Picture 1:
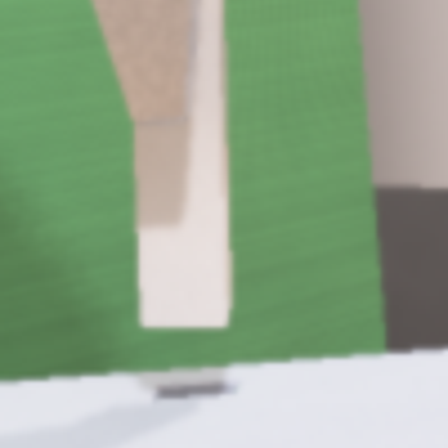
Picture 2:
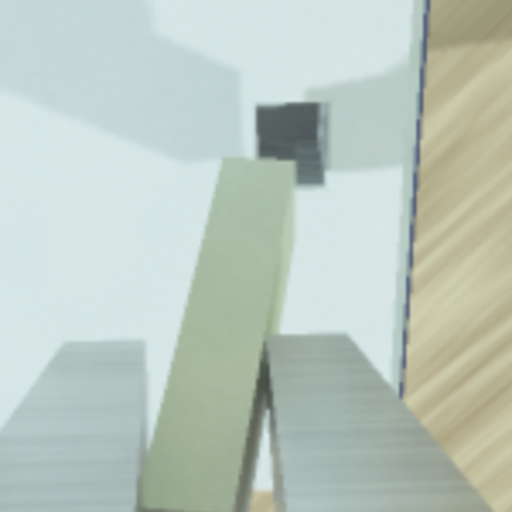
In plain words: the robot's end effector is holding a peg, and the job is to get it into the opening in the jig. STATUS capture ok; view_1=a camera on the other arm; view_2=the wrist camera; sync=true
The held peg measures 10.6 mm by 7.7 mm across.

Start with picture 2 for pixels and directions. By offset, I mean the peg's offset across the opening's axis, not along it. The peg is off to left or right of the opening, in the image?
Left
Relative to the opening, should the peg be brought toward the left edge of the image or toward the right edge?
It should be brought toward the right edge.
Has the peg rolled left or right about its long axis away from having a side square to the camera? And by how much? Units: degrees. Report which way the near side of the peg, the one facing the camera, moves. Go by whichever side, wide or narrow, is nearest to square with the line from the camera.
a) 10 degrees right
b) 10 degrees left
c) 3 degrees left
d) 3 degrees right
b
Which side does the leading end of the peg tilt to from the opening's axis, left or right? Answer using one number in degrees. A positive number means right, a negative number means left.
10
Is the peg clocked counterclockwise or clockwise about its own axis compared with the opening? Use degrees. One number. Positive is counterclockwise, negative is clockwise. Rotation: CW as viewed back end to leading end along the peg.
0
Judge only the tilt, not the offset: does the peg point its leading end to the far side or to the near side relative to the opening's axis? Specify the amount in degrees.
Near side, 4 degrees
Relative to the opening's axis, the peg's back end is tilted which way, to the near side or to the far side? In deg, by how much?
Far side, 4 degrees
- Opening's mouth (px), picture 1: (195,389)
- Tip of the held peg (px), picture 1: (186,315)
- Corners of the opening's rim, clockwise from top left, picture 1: (157,385), (240,379), (234,393), (150,399)
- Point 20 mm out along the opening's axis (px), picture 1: (180,237)
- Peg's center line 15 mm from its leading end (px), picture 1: (183,202)
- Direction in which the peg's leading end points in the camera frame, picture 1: [-0.01, 0.92, 0.38]
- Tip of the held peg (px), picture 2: (259,199)
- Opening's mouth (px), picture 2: (292,147)
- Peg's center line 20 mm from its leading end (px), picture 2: (234,319)
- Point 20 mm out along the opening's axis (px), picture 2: (306,241)
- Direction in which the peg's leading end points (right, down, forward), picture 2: [0.15, -0.63, 0.77]
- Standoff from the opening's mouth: 10.7 mm
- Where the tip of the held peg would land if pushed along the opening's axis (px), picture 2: (254,151)
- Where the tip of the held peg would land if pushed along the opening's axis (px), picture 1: (195,396)
